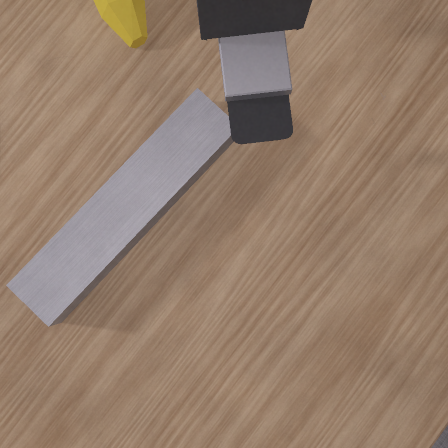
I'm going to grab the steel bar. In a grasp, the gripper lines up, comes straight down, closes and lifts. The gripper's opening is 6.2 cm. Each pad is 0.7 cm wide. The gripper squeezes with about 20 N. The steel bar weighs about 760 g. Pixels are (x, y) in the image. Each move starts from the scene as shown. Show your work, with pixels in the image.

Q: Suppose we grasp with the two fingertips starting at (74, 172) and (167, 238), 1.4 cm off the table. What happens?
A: Way in: clear.
The fingers overlap it by 0.9 cm from their tips.
Width at the pads: 3.1 cm
Once gripped, the pads press on it about 5° from head-on.
Weight: about 760 g
Center of mass: (128, 207), 0.1 cm horizontally from the middle of where it's gripped
The pads can hold that.
Answer: It's held firmly, and lifts cleanly.

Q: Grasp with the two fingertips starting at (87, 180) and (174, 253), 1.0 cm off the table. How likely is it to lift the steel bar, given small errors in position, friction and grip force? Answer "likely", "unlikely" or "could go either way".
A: Way in: clear.
The fingers overlap it by 1.2 cm from their tips.
Width at the pads: 3.0 cm
Once gripped, the pads press on it head-on.
Weight: about 760 g
Center of mass: (128, 207), 0.3 cm horizontally from the middle of where it's gripped
The pads can hold that.
Answer: likely

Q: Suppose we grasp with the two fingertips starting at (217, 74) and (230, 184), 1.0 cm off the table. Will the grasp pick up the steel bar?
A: Way in: clear.
The fingers overlap it by 1.3 cm from their tips.
They meet a corner or a slope.
That's too steep for friction to hold.
Answer: No.
